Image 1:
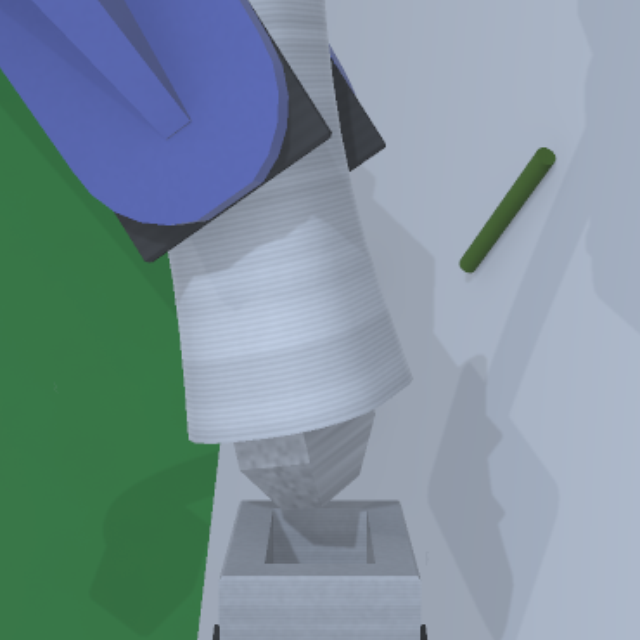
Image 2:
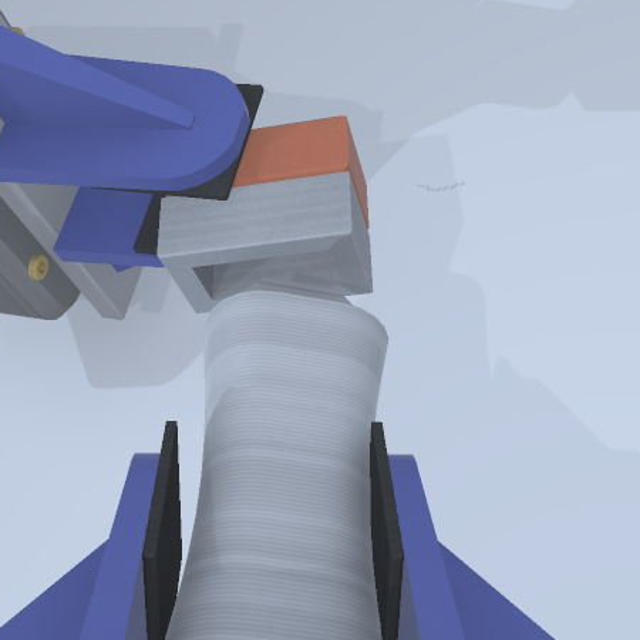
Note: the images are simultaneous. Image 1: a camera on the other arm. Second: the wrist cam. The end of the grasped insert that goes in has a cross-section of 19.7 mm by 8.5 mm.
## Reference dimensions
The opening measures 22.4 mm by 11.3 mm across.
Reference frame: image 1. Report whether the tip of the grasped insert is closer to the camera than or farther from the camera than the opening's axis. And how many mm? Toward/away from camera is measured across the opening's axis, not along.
4.9 mm farther
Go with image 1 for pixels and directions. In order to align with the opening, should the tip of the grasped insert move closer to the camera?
Yes
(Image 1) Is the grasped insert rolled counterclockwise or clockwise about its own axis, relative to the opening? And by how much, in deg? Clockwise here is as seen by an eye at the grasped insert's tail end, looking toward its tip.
24 degrees clockwise
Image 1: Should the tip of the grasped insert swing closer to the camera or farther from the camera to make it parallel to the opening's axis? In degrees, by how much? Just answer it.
1 degree closer
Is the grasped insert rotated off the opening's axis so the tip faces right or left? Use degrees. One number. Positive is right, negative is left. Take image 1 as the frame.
12
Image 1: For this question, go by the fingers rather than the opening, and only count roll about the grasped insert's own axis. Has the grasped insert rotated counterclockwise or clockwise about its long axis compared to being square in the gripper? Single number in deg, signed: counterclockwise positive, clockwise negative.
-10
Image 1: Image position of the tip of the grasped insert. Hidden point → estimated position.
[322, 492]
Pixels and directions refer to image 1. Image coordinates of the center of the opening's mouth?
[319, 533]
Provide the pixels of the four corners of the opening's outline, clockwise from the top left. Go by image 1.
[273, 508], [366, 508], [375, 563], [264, 563]
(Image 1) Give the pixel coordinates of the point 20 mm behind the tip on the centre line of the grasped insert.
[285, 322]
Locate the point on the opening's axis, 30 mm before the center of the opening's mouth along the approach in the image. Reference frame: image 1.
[319, 262]
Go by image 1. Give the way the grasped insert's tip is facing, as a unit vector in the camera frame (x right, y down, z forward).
[0.21, 0.97, 0.14]
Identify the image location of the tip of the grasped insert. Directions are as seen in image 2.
[298, 292]
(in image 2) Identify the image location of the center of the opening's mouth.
[268, 276]
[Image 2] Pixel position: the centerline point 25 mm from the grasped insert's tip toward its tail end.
[288, 426]
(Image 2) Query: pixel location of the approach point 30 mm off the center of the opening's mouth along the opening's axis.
[267, 455]
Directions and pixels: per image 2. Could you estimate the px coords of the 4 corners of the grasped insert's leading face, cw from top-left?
[266, 276], [336, 288], [329, 307], [260, 295]
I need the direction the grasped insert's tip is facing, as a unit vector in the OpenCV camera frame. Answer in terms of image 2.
[0.06, -0.71, 0.71]
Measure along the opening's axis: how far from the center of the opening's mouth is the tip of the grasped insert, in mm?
3.4 mm
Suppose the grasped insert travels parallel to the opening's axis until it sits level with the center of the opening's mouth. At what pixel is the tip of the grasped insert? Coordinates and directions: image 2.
[298, 273]
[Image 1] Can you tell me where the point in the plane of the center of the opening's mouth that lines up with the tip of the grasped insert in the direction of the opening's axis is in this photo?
[322, 521]
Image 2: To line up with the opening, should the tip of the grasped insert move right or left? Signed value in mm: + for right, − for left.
-4.8
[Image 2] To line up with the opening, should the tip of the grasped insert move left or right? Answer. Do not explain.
Left
